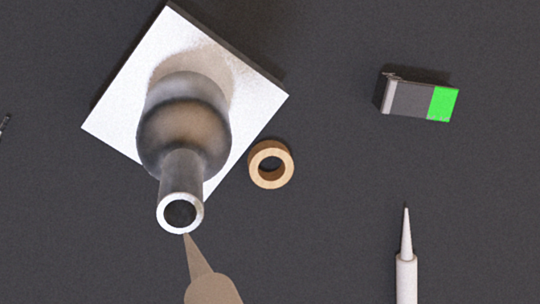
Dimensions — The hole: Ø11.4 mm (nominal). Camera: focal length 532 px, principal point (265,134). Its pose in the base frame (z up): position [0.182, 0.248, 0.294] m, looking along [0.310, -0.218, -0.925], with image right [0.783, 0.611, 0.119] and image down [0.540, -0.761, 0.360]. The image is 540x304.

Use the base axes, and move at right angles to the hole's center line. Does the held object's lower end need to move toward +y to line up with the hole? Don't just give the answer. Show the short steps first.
Move to the right ≈ -2.3 mm, along [0.85, 0.53, 0.00]
Move further from the camera ≈ -3.5 mm, along [0.53, -0.85, 0.00]
y: -2.3 × 0.53 + -3.5 × -0.85 = 1.8 mm
=> Yes
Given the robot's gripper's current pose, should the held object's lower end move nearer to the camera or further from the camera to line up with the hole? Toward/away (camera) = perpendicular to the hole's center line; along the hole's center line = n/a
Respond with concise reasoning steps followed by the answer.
Tip at (185,234), hole at (179,213)
Gap along the axis ≈ 7.2 mm
Pushed straight in, it lands at (186,223)
Its miss has a component of 9.0 px further from the camera
Scale that way ≈ 2.58 px/mm
Offset = 9.0 / 2.58 = 3.5 mm
=> Nearer
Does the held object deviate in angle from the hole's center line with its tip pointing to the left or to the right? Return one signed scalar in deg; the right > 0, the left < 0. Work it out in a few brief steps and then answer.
Tip at (185,234)
30 mm back along its center line: (203,280)
If it were straight, that would be at (183,292)
The difference has a component of 19.8 px to the right
At about 3.63 px/mm, that's 19.8 / 3.63 = 5.5 mm
Its rear end leans asin(5.5 / 30) = 11° that way, so its tip points to the left
=> -11
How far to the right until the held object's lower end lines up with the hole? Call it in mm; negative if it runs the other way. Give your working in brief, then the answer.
Tip at (185,234), hole at (179,213)
Gap along the axis ≈ 7.2 mm
Pushed straight in, it lands at (186,223)
Its miss has a component of 6.7 px to the right
Scale that way ≈ 2.97 px/mm
Offset = 6.7 / 2.97 = 2.3 mm
=> -2.3
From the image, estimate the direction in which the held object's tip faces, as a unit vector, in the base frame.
[-0.09, -0.19, -0.98]
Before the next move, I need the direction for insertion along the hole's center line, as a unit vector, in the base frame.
[0.00, 0.00, -1.00]
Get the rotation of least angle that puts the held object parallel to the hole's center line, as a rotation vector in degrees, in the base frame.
[11, -5, 0]
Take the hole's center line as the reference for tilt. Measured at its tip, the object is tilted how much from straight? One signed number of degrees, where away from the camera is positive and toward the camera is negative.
+7°
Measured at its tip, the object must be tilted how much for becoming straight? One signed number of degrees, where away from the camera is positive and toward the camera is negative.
-7°
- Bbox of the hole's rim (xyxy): [162, 198, 196, 228]
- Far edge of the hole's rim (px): (179,228)
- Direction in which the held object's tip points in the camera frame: [-0.31, -0.25, 0.92]
